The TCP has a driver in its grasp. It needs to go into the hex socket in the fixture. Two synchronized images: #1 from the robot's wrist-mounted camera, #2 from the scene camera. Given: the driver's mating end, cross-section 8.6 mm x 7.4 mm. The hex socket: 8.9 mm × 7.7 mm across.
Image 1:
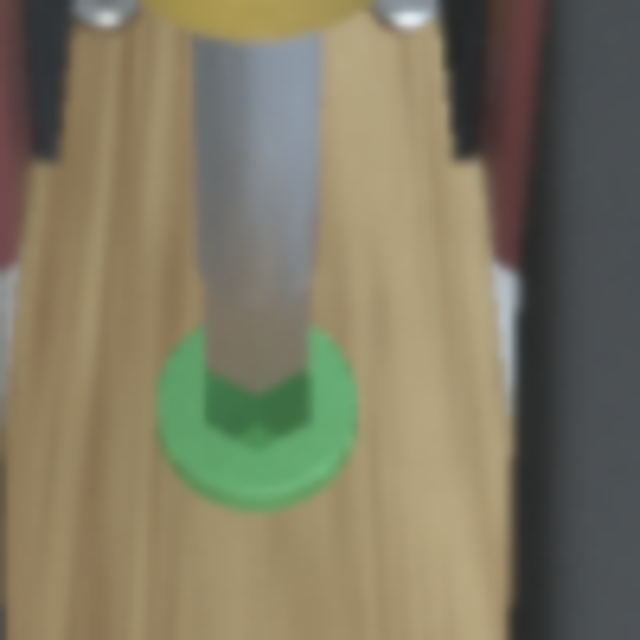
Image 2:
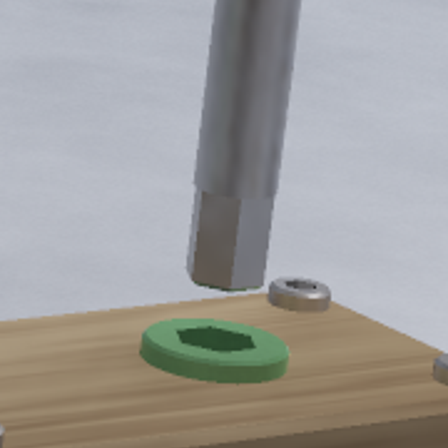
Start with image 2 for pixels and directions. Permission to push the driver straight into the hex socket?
Yes. It's lined up and straight, so slide it straight in.

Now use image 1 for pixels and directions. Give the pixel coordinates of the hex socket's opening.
(257, 396)

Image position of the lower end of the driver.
(257, 345)

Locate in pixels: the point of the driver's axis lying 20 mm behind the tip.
(257, 159)

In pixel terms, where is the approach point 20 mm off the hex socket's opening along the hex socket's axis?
(256, 217)

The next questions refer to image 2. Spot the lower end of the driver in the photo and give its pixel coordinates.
(223, 281)

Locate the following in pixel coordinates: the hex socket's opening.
(216, 339)

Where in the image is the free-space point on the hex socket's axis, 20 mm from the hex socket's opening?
(239, 151)

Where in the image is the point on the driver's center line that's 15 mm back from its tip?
(241, 139)

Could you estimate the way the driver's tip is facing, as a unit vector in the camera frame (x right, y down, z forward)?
[-0.09, 0.95, 0.30]

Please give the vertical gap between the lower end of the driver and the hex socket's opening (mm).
6.1 mm

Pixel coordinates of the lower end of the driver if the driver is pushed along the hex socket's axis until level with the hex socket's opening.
(216, 339)

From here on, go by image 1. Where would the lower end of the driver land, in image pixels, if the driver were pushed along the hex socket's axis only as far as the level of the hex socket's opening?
(257, 397)

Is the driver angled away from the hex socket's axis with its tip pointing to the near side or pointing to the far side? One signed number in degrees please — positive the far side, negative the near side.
0
